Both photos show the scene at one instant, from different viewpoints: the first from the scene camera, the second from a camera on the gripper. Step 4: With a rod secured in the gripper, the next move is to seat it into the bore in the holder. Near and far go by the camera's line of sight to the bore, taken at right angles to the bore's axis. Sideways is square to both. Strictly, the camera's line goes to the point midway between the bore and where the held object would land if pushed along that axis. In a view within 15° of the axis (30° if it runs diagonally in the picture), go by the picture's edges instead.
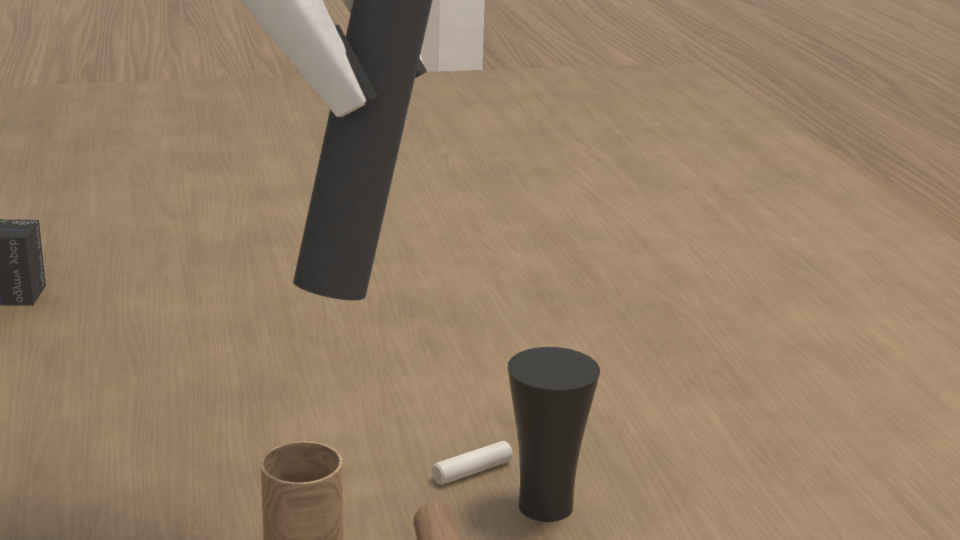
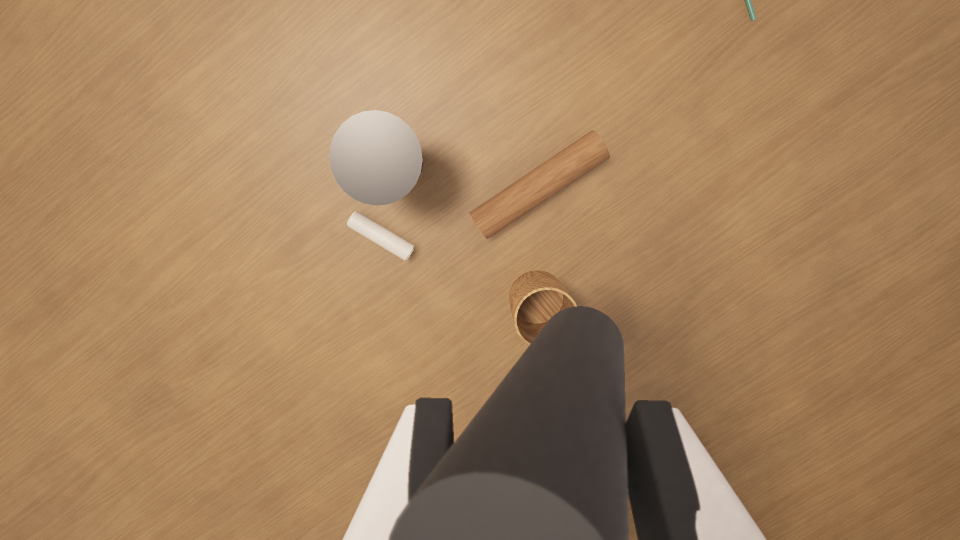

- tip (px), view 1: [329, 289]
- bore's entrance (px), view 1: [301, 462]
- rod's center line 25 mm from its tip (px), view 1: [342, 230]
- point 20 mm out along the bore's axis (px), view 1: [300, 422]
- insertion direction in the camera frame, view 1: [-0.03, 0.92, 0.40]
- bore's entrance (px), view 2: [546, 319]
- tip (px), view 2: [581, 346]
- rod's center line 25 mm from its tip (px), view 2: [574, 365]
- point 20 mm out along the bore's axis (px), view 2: [552, 330]
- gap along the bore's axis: 87.3 mm
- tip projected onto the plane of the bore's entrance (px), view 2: [548, 291]
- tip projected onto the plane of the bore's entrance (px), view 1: [332, 470]
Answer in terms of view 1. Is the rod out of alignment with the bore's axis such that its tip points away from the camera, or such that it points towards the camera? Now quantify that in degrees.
11° towards
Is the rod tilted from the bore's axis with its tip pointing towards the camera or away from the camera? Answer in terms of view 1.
towards
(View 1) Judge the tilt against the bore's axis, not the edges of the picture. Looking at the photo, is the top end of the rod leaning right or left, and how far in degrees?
Right, 13°
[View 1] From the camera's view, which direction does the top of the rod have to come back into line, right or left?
Left
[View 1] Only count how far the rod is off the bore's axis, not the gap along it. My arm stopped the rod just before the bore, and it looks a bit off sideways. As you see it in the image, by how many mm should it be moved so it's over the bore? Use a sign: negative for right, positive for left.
+13.3 mm
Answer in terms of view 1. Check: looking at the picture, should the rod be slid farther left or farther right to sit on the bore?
Farther left
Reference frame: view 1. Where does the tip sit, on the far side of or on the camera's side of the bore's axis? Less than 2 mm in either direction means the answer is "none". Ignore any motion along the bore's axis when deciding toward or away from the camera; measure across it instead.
camera's side
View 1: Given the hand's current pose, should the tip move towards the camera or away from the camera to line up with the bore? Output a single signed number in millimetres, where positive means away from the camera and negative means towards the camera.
8.2
